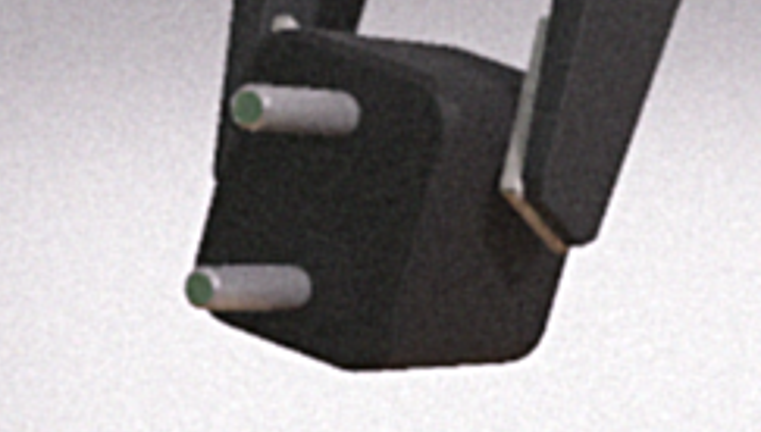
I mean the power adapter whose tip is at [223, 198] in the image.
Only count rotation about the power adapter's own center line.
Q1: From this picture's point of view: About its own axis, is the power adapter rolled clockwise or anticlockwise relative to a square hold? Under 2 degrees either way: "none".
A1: clockwise
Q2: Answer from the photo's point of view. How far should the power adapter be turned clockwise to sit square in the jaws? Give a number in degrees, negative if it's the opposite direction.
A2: -18
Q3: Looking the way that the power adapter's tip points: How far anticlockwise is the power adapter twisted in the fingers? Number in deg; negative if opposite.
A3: 18
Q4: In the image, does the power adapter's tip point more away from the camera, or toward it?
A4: toward
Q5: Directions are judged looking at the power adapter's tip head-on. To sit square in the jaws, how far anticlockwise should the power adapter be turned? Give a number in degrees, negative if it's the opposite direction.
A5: 18
